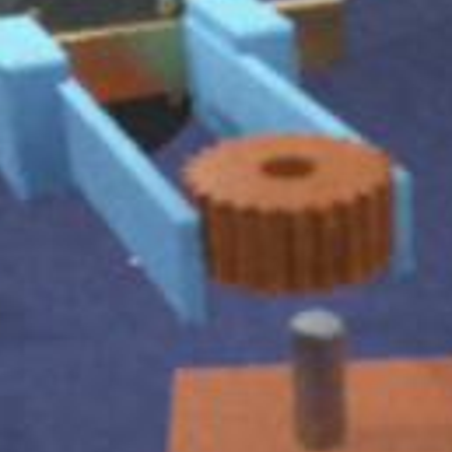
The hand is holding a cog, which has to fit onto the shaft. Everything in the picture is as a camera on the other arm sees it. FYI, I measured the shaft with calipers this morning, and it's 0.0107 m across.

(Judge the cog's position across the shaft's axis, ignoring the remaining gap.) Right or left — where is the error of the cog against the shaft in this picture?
Left
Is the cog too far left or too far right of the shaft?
left
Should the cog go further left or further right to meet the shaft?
right
